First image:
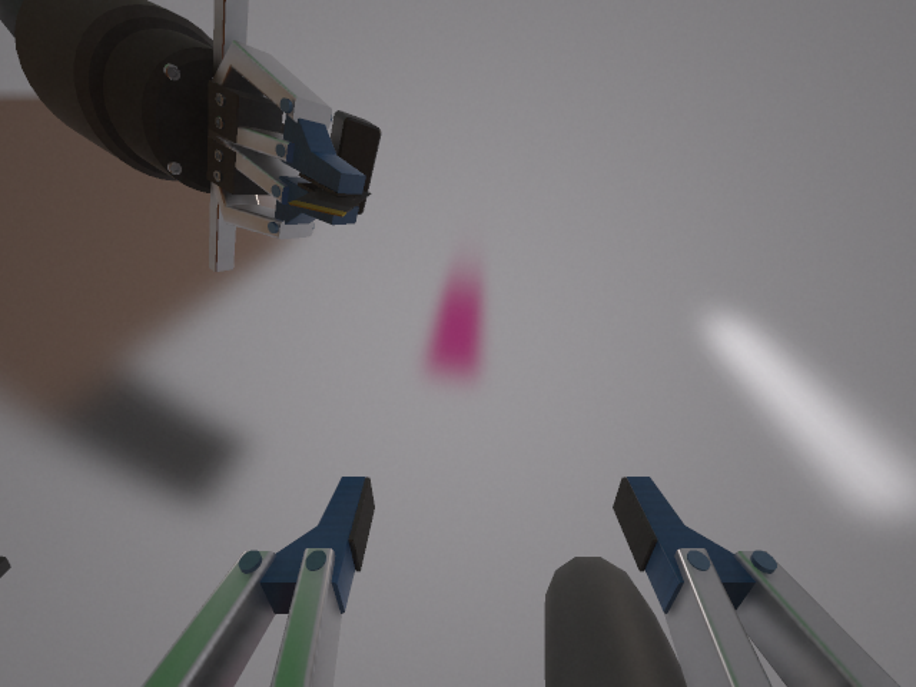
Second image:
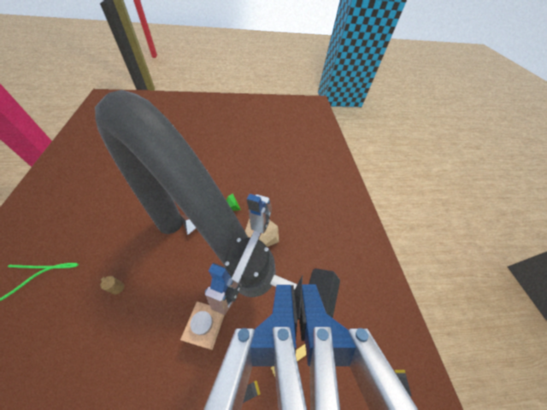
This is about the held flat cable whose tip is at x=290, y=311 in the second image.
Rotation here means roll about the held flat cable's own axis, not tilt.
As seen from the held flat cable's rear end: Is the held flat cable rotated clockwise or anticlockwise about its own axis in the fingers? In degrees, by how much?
Clockwise, 9°

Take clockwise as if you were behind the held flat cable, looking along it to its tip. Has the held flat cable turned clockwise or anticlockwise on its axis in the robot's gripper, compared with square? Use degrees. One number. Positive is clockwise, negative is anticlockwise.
+9

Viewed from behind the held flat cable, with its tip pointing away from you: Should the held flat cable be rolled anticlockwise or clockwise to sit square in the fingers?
Anticlockwise
